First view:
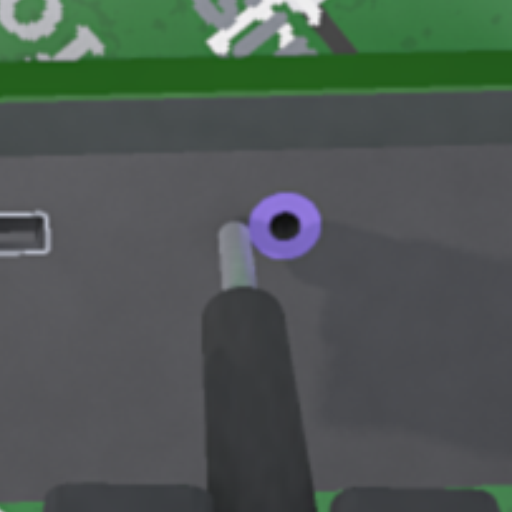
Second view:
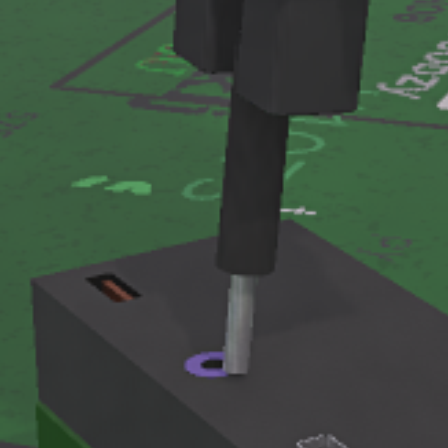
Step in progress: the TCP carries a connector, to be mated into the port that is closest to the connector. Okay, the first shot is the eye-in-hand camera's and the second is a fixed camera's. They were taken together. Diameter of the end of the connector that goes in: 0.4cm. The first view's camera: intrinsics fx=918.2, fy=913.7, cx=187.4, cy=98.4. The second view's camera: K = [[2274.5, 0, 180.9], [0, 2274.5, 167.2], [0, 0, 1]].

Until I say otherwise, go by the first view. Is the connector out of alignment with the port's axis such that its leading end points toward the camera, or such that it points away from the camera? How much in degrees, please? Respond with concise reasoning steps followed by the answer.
If it were straight, the connector would be seen about 26° from end-on
It's seen about 33° from end-on
Its back end leans 33 - 26 = 7° away from the camera, so its leading end points toward the camera
Final answer: Toward, 7 degrees
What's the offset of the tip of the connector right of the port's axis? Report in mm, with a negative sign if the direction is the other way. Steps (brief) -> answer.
Leading end at [234, 232], port at [284, 226]
Gap along the axis ≈ 1.3 mm
Pushed straight in, it lands at [233, 228]
Its miss has a component of 50.6 px left
Scale that way ≈ 7.68 px/mm
Offset = 50.6 / 7.68 = 6.6 mm
Final answer: -6.6
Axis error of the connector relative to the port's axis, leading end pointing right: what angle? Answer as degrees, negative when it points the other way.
3
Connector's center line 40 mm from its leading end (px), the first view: [258, 475]
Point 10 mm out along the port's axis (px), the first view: [295, 261]
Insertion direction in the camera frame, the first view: [-0.03, -0.29, 0.96]
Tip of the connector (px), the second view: [235, 372]
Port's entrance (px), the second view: [214, 364]
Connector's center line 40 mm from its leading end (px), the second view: [258, 131]
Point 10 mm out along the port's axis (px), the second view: [212, 307]
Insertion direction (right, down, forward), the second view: [0.04, 0.94, 0.34]
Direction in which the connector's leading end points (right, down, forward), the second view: [-0.08, 0.95, 0.31]
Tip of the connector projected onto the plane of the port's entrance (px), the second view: [235, 379]
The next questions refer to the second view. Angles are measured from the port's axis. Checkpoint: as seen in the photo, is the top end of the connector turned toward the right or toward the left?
right
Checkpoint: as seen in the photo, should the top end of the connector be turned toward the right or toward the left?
left
